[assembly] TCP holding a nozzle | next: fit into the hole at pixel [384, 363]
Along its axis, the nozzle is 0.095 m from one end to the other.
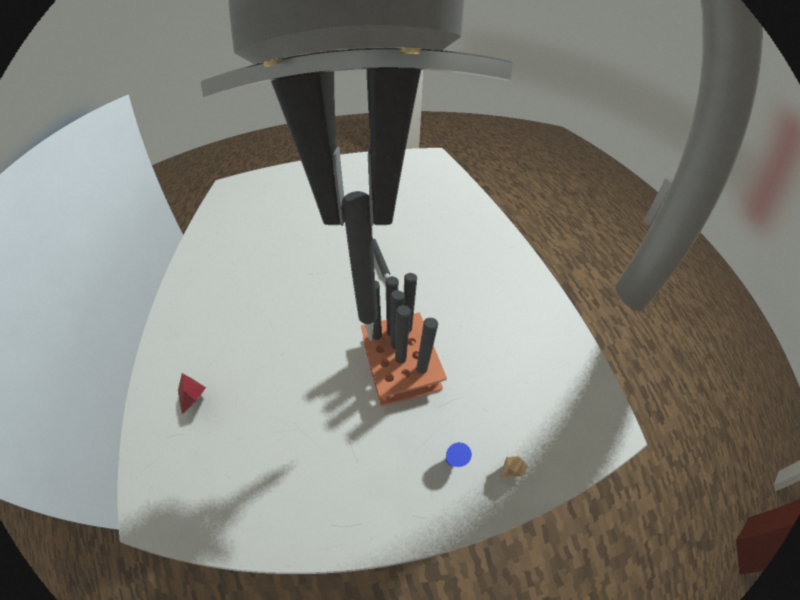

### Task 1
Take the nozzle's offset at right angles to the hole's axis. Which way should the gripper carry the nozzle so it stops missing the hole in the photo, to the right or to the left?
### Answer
It should carry it to the right.
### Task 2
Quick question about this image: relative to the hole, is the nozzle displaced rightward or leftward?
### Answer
It's displaced leftward.
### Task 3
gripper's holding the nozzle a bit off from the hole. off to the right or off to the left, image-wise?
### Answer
to the left
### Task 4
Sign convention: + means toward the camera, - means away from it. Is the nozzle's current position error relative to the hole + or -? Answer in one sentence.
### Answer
The error is +.
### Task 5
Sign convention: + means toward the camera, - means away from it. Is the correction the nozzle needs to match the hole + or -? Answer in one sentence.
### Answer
The correction is -.
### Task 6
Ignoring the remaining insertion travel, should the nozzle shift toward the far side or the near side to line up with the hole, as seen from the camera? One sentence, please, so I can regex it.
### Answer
It should shift toward the far side.
